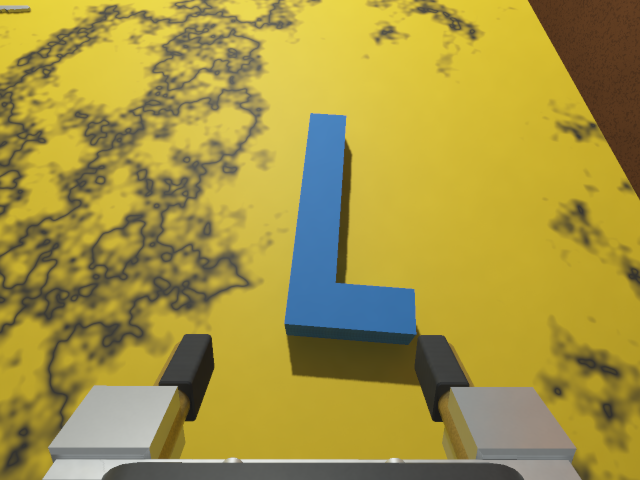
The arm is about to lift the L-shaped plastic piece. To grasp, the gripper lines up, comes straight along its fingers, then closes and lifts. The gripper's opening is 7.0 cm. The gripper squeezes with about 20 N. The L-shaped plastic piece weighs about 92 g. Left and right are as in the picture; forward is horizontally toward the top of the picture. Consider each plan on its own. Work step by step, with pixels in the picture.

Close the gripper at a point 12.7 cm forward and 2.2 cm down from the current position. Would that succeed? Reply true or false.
Open fingertips: (251, 127) and (380, 128)
Their height above the table: 6.4 cm
Way in: clear.
Between the pads: nothing. They close 5.0 cm to the side of it.
Answer: false

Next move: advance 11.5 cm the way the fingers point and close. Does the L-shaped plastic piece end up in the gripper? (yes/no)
Open fingertips: (258, 236) and (373, 237)
Their height above the table: 1.2 cm
Way in: clear.
The fingers overlap it by 2.1 cm from their tips.
Width at the pads: 2.6 cm
Once gripped, the pads press on it head-on.
Weight: about 92 g
Center of mass: (330, 233)
The pads can hold that.
Answer: yes

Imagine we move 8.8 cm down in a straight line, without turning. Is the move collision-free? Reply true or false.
Path of the gripper's tip: (314, 352) to (314, 393)
Height above the table: 8.6 cm to -0.2 cm
After 8.0 cm, a finger hits the table at (231, 402).
Answer: false

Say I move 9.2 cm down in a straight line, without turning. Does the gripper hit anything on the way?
Path of the gripper's tip: (314, 352) to (314, 394)
Height above the table: 8.6 cm to -0.7 cm
After 8.0 cm, a finger hits the table at (231, 402).
Answer: Yes.

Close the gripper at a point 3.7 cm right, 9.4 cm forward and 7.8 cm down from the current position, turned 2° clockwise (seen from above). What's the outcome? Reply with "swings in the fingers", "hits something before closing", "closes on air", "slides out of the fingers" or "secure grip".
Open fingertips: (319, 229) and (431, 234)
Their height above the table: 0.8 cm
Way in: a finger hits the L-shaped plastic piece at (303, 256).
Answer: hits something before closing

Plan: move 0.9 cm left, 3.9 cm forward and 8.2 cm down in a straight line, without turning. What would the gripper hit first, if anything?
Path of the gripper's tip: (314, 352) to (299, 319)
Height above the table: 8.6 cm to 0.3 cm
After 6.9 cm, a finger hits the L-shaped plastic piece at (389, 332).
Answer: The L-shaped plastic piece

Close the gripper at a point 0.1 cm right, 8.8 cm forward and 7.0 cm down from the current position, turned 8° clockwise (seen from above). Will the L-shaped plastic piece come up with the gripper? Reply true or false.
Open fingertips: (259, 225) and (375, 241)
Their height above the table: 1.6 cm
Way in: clear.
The fingers overlap it by 1.4 cm from their tips.
Width at the pads: 2.6 cm
Once gripped, the pads press on it head-on.
Weight: about 92 g
Center of mass: (330, 233)
The pads can hold that.
Answer: true
